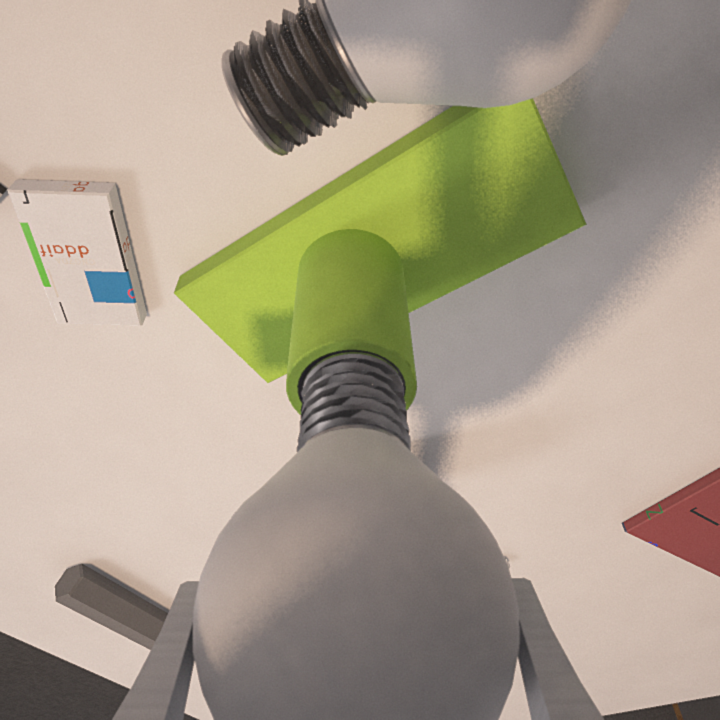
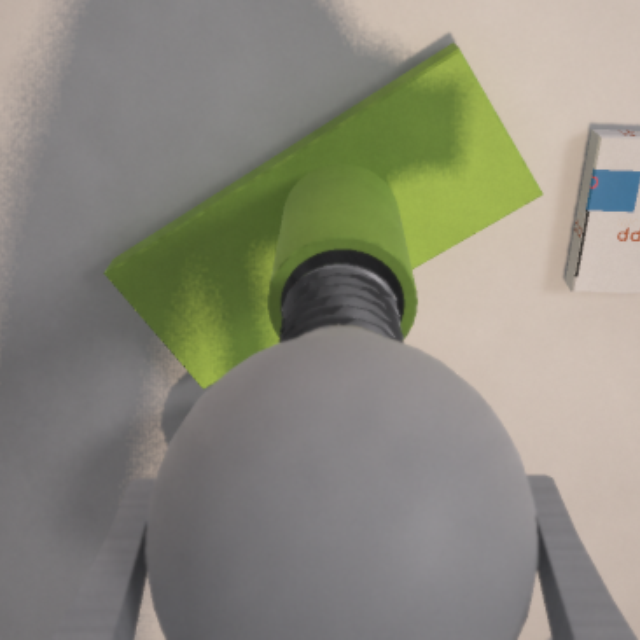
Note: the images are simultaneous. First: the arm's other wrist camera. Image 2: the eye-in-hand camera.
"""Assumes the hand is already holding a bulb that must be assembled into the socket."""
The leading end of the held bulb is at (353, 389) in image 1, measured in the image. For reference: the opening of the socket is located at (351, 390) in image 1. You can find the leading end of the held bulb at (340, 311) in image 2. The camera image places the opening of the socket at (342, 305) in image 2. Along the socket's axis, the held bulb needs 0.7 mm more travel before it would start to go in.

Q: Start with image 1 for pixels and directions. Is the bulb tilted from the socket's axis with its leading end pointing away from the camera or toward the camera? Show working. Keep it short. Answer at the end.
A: Leading end at (353, 389)
50 mm back along its center line: (355, 568)
If it were straight, that would be at (354, 575)
The difference has a component of 5.9 px toward the camera
At about 2.66 px/mm, that's 5.9 / 2.66 = 2.2 mm
Its tail end leans asin(2.2 / 50) = 3° that way, so its leading end points away from the camera
So: Away

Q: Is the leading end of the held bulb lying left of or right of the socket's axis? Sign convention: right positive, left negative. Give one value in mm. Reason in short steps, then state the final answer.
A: Leading end at (353, 389), socket at (351, 390)
Gap along the axis ≈ 0.7 mm
Pushed straight in, it lands at (353, 387)
Its miss has a component of 1.7 px right
Scale that way ≈ 3.96 px/mm
Offset = 1.7 / 3.96 = 0.4 mm
So: 0.4
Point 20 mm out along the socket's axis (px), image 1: (351, 452)
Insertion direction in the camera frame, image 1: [-0.01, -0.68, 0.73]
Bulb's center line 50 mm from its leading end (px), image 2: (341, 479)
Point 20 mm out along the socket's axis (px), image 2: (343, 355)
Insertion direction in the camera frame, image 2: [0.00, -0.38, 0.93]
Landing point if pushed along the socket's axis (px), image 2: (340, 310)
